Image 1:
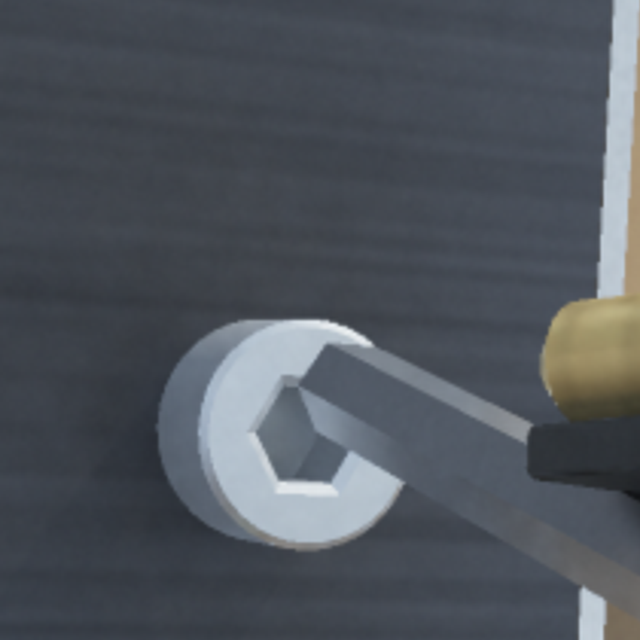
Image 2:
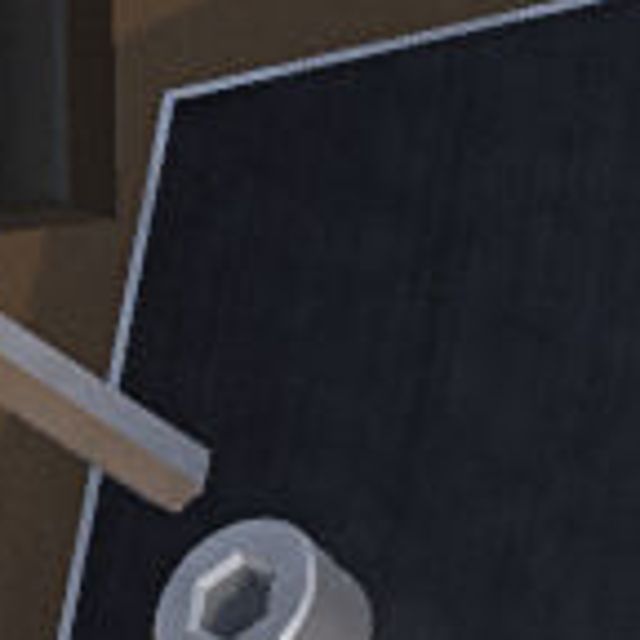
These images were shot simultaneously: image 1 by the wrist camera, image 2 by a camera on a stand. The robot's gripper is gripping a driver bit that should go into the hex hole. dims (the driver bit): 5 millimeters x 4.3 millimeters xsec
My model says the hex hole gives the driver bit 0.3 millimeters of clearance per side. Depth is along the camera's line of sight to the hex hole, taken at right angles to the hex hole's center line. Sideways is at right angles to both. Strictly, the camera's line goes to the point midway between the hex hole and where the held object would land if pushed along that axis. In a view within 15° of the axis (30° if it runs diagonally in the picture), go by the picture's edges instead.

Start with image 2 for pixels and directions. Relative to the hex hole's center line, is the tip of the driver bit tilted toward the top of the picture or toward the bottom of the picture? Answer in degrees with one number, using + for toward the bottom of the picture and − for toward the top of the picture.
-7
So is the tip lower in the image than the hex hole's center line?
No
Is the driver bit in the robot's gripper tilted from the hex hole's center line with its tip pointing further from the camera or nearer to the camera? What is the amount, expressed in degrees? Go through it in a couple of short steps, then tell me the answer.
Tip at [184, 480]
10 mm back along its center line: [71, 406]
If it were straight, that would be at [94, 399]
The difference has a component of 13.9 px further from the camera
At about 11.06 px/mm, that's 13.9 / 11.06 = 1.3 mm
Its rear end leans asin(1.3 / 10) = 7° that way, so its tip points nearer to the camera
=> 7 degrees nearer
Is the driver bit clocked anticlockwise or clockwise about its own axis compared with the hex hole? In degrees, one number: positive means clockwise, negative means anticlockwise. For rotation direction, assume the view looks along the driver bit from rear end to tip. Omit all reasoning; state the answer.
1
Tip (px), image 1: [343, 387]
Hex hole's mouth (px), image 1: [310, 435]
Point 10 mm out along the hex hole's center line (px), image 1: [386, 443]
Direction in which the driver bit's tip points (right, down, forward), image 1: [-0.46, -0.32, 0.83]
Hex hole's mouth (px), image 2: [231, 598]
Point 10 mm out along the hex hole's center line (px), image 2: [143, 521]
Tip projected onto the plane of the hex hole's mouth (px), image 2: [272, 558]
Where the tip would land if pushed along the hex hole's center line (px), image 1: [269, 382]
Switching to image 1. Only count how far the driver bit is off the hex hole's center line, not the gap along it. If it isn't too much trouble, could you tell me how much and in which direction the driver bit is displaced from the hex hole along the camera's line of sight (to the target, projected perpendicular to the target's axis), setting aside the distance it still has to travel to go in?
2.5 mm toward the camera
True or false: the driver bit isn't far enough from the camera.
True
